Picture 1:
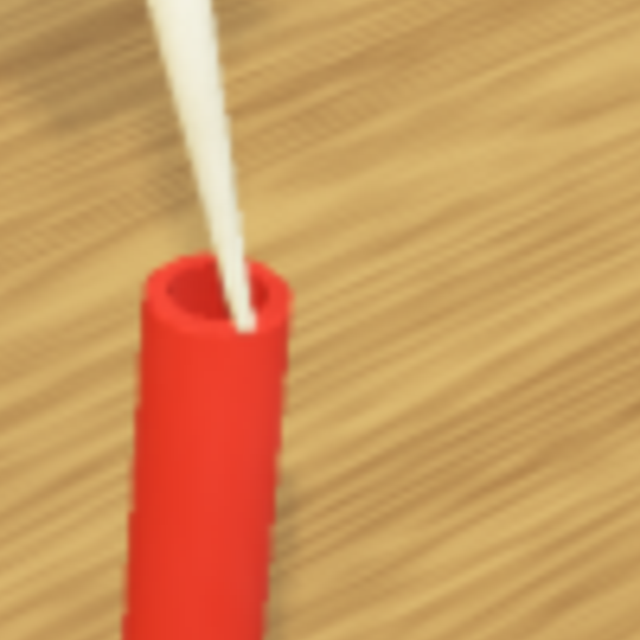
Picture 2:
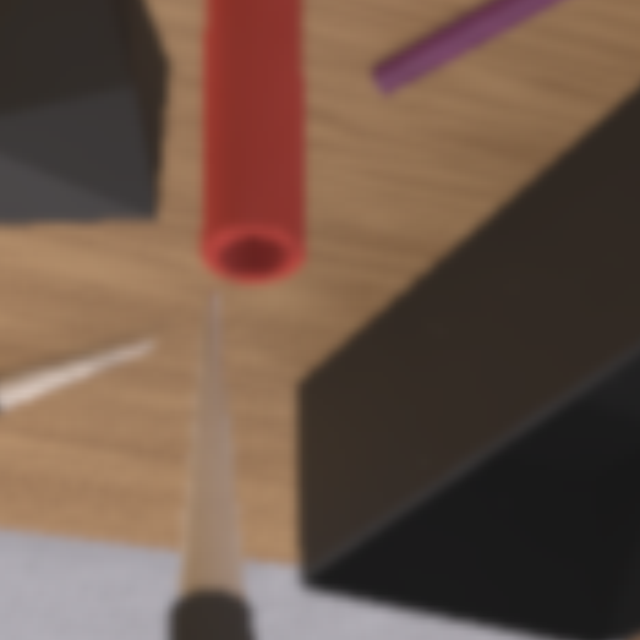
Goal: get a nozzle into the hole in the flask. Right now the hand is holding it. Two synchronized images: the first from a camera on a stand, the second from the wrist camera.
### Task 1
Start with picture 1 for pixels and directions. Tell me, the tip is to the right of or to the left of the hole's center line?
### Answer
right
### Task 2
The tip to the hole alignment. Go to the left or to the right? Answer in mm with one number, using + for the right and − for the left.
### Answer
-3
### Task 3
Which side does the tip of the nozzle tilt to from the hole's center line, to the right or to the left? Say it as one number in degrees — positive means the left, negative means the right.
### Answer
-14
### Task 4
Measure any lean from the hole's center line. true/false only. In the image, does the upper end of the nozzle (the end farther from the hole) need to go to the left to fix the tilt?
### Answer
false
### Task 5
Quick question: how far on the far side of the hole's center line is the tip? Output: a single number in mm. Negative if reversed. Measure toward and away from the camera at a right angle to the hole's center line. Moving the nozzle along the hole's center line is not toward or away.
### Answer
-7
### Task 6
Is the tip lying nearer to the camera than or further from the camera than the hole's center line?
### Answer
nearer
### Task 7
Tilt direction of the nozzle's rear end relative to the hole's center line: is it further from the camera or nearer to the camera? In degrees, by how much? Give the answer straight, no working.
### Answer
9° further
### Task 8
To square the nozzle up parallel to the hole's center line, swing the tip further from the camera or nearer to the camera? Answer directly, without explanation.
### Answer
further
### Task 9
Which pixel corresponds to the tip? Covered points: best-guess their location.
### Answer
(244, 326)
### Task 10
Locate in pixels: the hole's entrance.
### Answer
(218, 291)
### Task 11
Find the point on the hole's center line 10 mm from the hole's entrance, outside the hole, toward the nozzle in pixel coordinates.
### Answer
(225, 196)
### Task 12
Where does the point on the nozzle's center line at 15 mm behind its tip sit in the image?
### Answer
(213, 169)
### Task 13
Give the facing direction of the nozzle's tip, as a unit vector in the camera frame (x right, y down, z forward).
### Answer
[0.21, 0.91, 0.37]
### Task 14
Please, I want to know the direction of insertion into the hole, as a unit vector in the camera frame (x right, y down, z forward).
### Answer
[-0.02, 0.85, 0.53]
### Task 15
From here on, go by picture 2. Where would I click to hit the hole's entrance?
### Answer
(253, 257)
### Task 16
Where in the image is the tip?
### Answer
(211, 292)
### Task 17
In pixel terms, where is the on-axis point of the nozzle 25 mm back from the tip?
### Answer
(211, 434)
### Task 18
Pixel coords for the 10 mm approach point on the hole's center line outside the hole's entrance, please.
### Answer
(253, 326)
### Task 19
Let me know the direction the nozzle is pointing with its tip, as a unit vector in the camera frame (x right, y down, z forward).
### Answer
[0.00, -0.79, 0.62]
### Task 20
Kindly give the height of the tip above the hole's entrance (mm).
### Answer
2
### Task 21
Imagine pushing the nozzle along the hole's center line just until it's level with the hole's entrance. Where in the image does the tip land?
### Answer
(211, 282)
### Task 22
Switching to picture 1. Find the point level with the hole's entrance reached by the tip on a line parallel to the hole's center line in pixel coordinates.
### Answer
(243, 341)
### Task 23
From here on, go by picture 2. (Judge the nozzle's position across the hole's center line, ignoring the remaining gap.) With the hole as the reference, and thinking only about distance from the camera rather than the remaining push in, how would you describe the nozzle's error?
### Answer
Further from the camera than the target
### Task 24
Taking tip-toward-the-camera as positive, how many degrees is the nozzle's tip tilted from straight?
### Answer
-17 degrees
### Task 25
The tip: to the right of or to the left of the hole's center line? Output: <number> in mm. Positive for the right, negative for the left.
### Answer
-5
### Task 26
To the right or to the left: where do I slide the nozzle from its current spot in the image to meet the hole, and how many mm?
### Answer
To the right, 5 mm
